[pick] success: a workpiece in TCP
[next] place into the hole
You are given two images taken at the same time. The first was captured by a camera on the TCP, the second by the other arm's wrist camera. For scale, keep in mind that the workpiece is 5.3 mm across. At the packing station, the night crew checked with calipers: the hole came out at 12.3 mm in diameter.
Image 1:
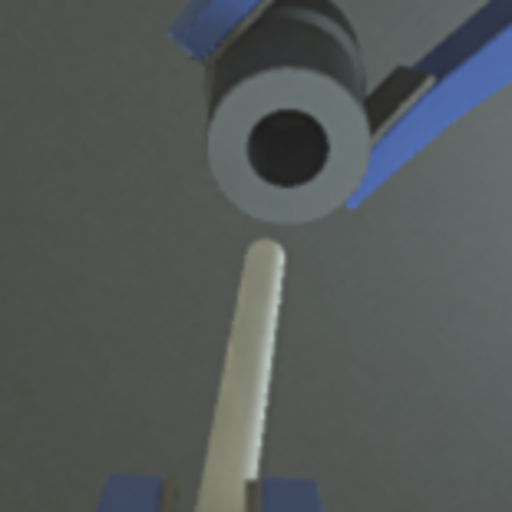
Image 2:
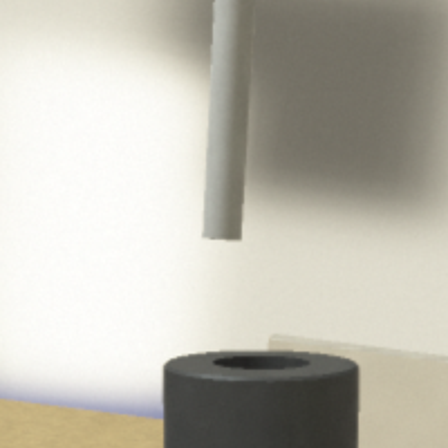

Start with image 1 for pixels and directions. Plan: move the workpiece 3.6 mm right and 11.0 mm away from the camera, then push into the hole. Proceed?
No. That move goes the wrong way. Tilt the workpiece's back end 3 degrees right, pivoting on its tip. Move the workpiece 3.6 mm right and 11.0 mm toward the camera. Then guide it straight in.
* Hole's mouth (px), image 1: [287, 148]
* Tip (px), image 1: [265, 257]
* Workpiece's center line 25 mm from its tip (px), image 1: [253, 330]
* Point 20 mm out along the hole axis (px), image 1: [290, 195]
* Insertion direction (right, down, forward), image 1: [0.03, -0.40, 0.92]
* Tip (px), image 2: [221, 239]
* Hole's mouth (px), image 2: [261, 362]
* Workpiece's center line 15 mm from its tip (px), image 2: [228, 124]
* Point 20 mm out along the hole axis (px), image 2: [262, 199]
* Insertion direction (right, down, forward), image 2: [-0.01, 0.99, 0.16]
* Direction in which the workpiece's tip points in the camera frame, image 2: [-0.07, 0.99, 0.13]
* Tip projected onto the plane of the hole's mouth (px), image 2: [221, 351]
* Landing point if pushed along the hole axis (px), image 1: [265, 218]

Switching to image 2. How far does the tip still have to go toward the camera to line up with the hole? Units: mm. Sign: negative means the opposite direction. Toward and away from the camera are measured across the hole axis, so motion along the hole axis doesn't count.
+10.4

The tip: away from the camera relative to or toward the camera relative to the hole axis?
Away
